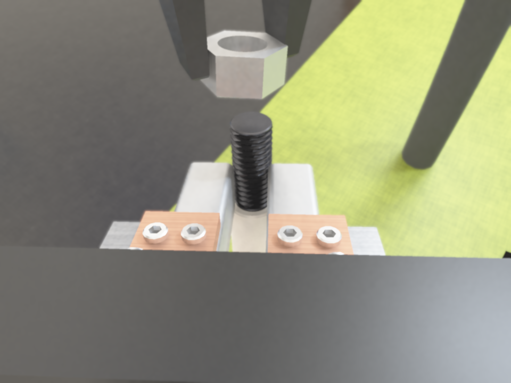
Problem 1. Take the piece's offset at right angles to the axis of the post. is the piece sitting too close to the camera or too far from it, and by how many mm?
too far from the camera, 4 mm
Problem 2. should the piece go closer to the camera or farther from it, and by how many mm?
closer to the camera, 4 mm
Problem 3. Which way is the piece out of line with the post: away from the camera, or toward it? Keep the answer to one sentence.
It is out of line away from the camera.
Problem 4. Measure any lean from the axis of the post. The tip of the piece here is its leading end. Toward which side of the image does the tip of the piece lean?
Left
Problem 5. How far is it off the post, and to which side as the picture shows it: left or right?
2 mm to the left
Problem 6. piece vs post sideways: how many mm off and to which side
2 mm, left
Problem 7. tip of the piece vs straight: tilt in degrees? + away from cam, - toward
-3°
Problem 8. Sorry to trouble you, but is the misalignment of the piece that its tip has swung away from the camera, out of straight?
No
